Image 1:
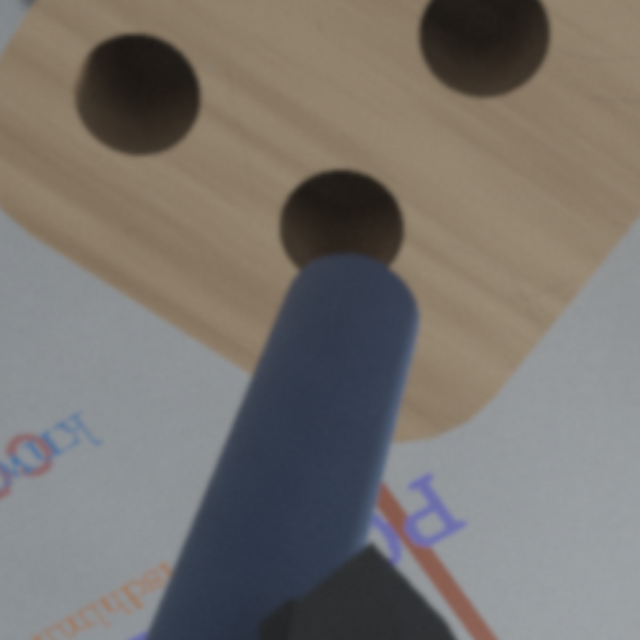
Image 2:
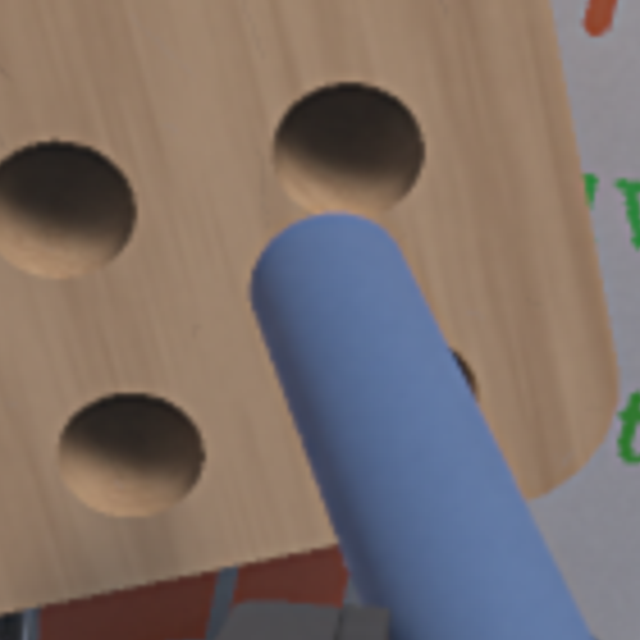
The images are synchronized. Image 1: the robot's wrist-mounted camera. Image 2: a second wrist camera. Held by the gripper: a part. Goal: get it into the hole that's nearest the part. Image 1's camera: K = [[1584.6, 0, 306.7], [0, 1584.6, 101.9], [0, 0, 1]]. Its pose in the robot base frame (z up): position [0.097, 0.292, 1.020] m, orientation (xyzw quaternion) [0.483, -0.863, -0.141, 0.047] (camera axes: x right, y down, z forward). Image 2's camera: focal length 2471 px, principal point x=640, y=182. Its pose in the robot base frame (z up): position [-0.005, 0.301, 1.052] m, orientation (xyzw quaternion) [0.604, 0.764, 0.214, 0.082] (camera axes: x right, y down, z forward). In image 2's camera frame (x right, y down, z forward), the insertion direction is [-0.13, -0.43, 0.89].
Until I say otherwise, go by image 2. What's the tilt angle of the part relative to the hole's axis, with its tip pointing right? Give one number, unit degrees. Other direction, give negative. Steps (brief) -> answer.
Tip at x=328, y=283
30 mm back along its center line: x=453, y=574
If it were straight, that would be at x=341, y=576
The difference has a component of 112.2 px right
At about 21.08 px/mm, that's 112.2 / 21.08 = 5.3 mm
Its tail end leans asin(5.3 / 30) = 10° that way, so its tip points left
Final answer: -10
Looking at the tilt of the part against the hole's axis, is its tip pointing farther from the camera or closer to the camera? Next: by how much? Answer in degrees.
1 deg closer
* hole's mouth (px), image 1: x=341, y=228
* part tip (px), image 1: x=351, y=315
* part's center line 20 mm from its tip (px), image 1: x=291, y=499
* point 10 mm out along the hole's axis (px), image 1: x=336, y=278
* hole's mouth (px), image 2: x=348, y=152
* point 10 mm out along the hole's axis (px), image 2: x=353, y=219
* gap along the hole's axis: 18.7 mm
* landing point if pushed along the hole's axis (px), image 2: x=322, y=151
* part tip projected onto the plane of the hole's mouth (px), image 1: x=358, y=215
